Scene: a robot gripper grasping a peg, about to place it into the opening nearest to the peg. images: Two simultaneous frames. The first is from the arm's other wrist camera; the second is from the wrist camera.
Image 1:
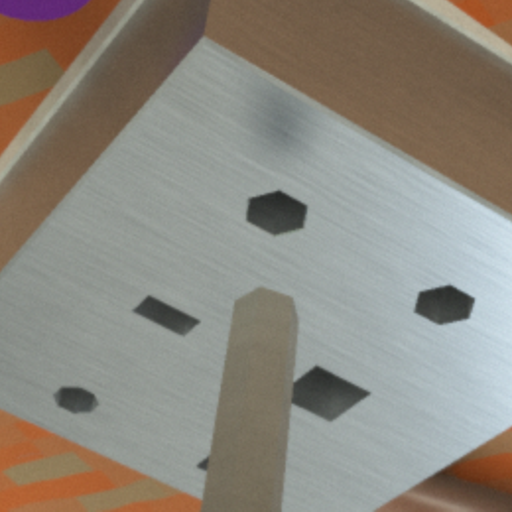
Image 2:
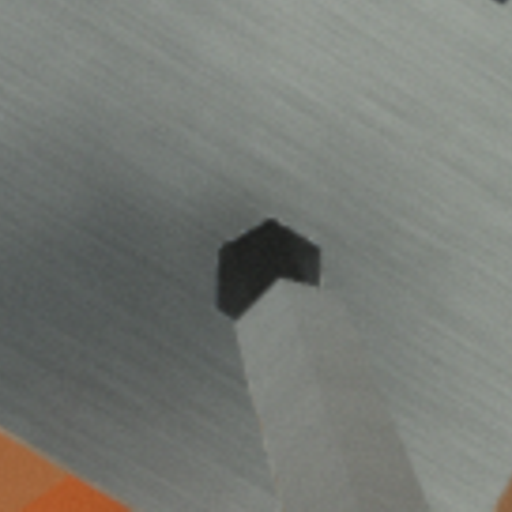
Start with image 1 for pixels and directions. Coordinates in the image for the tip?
(266,311)
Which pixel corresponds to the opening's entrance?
(276,214)
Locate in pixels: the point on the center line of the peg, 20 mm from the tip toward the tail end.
(253,418)
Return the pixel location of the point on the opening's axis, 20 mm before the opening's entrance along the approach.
(267,312)
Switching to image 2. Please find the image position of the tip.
(294,338)
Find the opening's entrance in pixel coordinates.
(269,279)
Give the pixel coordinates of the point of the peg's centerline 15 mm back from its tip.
(321,416)
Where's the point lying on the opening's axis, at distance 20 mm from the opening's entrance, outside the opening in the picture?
(293,340)
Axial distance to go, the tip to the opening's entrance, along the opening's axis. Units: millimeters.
20 mm
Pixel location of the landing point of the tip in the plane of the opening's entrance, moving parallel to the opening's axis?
(270,277)
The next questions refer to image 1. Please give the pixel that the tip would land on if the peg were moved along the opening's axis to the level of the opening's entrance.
(275,214)
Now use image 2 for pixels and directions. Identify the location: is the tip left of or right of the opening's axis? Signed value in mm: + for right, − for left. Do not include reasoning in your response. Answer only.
0
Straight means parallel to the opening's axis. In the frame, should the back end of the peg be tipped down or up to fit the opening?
up
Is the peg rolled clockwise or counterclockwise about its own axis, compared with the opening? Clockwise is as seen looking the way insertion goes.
Counterclockwise
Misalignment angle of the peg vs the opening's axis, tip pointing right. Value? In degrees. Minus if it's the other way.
-1
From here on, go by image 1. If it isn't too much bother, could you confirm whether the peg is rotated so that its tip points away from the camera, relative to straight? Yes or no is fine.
Yes
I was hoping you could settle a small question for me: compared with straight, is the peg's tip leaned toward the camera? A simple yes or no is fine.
No
